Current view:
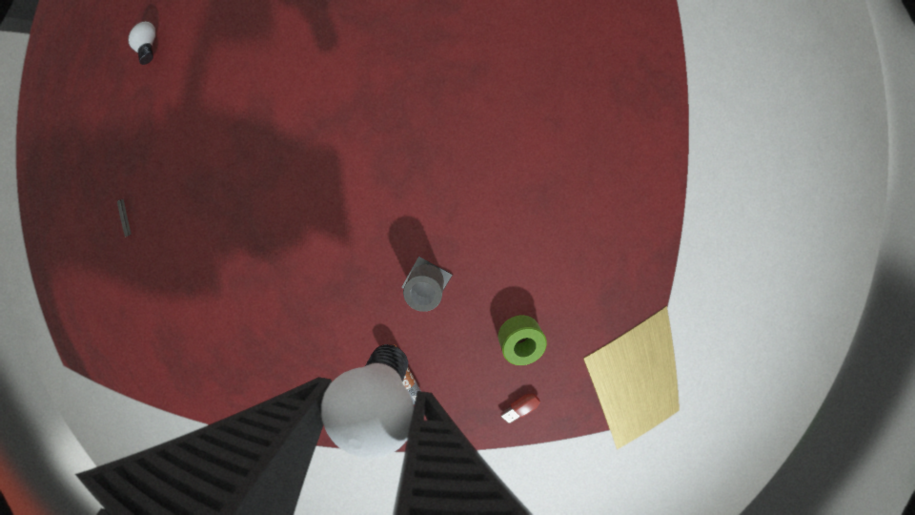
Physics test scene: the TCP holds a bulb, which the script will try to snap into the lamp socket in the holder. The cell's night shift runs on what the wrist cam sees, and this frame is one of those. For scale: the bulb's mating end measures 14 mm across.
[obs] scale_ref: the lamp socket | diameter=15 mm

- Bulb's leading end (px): (389, 360)
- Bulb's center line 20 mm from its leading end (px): (376, 392)
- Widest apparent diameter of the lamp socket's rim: 25 px
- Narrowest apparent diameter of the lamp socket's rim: 23 px
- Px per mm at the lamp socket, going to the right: 1.7
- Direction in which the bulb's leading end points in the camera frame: [0.02, -0.21, 0.98]
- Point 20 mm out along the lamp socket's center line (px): (418, 307)
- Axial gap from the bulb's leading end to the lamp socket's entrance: 81.4 mm
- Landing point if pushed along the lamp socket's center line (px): (417, 285)
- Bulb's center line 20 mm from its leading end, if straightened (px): (377, 394)
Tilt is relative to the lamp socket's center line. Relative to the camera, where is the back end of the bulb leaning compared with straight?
Toward the camera
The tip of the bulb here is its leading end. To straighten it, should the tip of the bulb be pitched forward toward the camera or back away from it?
The tip should be pitched forward toward the camera.
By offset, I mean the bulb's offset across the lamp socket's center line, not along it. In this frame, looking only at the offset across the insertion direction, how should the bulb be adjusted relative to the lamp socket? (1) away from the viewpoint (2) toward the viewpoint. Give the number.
1
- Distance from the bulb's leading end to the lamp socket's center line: 6.2 mm
